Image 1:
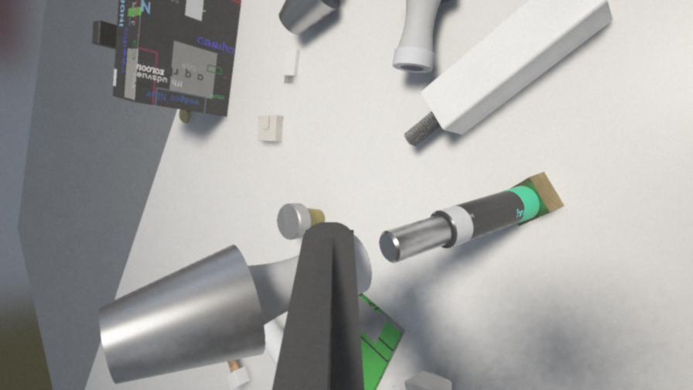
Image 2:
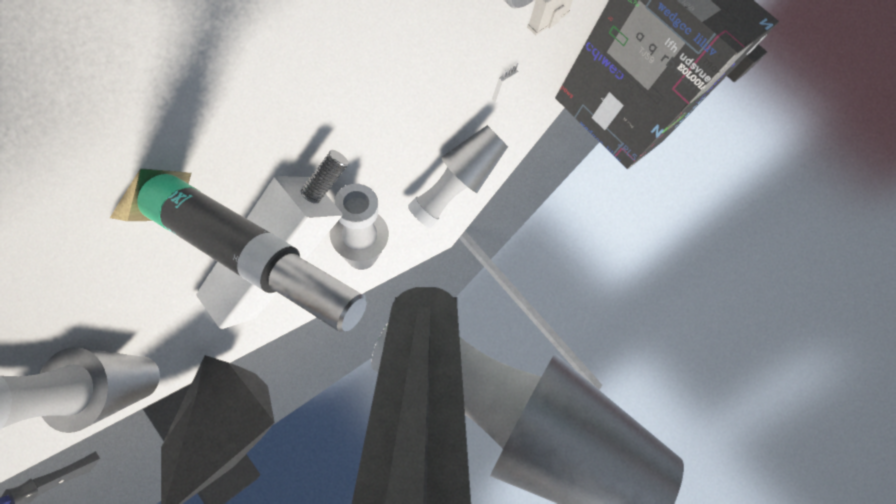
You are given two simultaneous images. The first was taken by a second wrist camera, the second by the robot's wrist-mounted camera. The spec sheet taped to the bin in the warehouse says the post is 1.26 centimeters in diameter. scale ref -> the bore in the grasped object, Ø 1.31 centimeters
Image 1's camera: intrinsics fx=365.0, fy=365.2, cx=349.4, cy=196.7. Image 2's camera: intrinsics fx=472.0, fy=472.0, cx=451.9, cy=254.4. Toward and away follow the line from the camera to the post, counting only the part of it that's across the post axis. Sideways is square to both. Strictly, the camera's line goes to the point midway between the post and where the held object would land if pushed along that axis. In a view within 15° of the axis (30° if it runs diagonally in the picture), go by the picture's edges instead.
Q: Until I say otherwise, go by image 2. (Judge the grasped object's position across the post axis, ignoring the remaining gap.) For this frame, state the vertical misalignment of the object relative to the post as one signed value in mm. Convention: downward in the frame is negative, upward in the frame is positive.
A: +1.1 mm
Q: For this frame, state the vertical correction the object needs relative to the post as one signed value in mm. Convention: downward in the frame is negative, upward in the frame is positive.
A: -1.1 mm
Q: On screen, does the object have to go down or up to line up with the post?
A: Down
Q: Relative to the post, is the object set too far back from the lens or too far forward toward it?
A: Too far forward toward the lens, 1.6 mm.
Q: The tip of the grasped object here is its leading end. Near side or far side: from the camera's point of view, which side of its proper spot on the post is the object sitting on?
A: Near side
